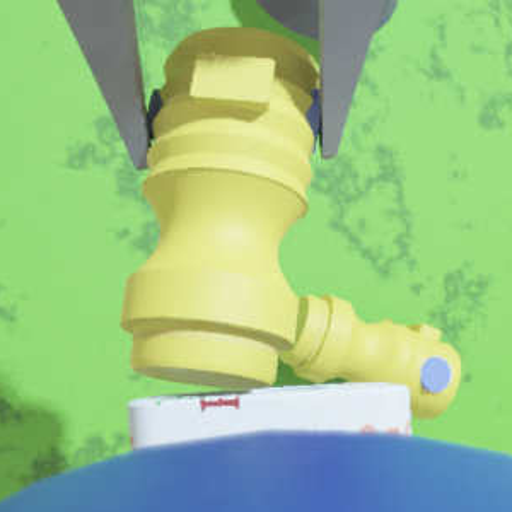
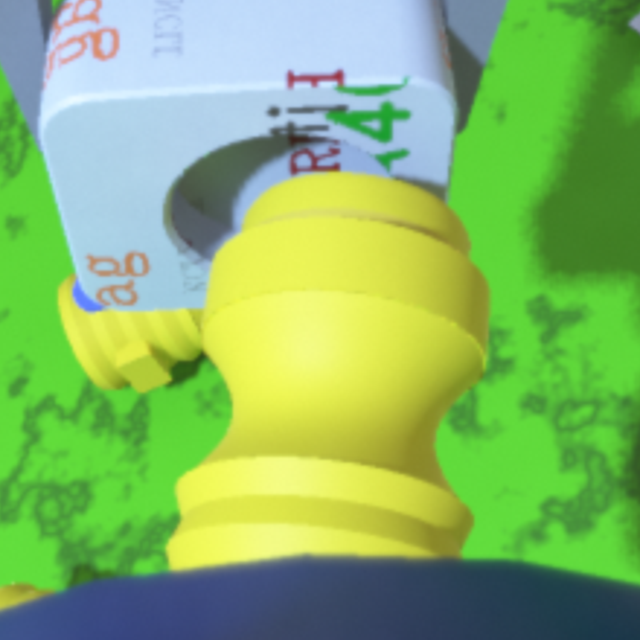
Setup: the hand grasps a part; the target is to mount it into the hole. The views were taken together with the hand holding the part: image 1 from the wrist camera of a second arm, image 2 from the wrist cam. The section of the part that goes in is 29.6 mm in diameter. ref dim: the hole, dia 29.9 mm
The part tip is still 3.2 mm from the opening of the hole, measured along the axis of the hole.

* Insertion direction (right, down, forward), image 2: [-0.05, -0.89, 0.45]
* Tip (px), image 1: (201, 378)
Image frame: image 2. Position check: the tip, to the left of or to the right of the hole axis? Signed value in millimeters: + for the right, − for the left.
9.3
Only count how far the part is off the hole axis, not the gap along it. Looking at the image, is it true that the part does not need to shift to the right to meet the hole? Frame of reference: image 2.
Yes
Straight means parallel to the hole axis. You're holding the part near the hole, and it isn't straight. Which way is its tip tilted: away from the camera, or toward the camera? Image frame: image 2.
toward
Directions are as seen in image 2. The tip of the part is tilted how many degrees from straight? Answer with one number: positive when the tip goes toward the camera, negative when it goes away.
+8°
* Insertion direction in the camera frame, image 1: [0.06, 1.00, 0.06]
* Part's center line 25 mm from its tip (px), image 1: (216, 259)
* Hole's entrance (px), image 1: (248, 391)
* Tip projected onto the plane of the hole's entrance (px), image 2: (355, 211)
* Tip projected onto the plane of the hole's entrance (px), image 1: (202, 394)
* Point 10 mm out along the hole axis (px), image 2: (287, 276)
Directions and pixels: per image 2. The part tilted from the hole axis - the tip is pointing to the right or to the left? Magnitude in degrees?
Right, 10 deg
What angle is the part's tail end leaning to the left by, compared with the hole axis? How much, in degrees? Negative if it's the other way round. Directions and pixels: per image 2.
10
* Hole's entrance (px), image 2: (284, 215)
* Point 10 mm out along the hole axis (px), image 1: (245, 341)
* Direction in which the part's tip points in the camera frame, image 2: [0.11, -0.94, 0.32]
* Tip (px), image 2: (357, 230)
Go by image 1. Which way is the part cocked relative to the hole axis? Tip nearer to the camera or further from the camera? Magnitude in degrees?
Nearer, 8 deg
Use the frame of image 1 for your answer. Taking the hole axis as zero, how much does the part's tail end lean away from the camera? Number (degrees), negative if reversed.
8
